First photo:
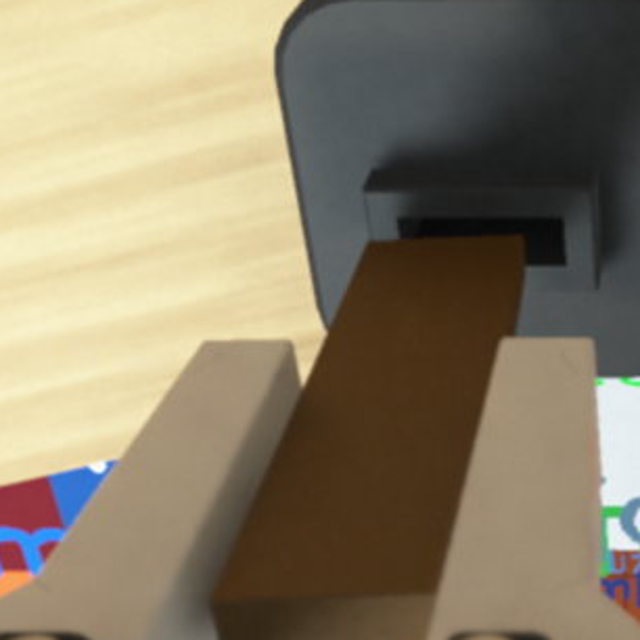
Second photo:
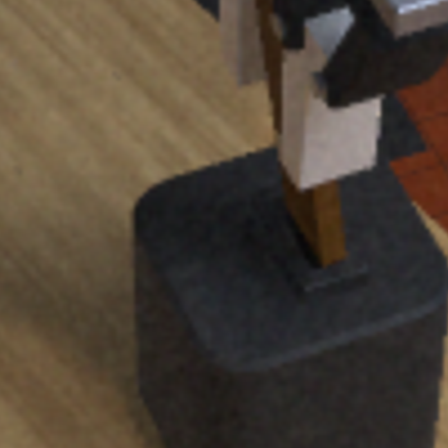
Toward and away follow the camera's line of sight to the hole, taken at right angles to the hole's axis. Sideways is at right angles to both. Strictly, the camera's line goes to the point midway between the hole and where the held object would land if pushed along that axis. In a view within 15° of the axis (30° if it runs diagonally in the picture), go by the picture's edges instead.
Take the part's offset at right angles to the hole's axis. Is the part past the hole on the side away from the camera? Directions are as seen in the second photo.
No

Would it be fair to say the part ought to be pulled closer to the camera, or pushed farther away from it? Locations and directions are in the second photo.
pushed

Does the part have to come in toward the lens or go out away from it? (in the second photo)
out

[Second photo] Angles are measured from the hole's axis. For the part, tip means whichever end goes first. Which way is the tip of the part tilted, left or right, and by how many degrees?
Right, 6.8 degrees

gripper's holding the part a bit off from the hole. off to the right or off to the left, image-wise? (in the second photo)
to the right
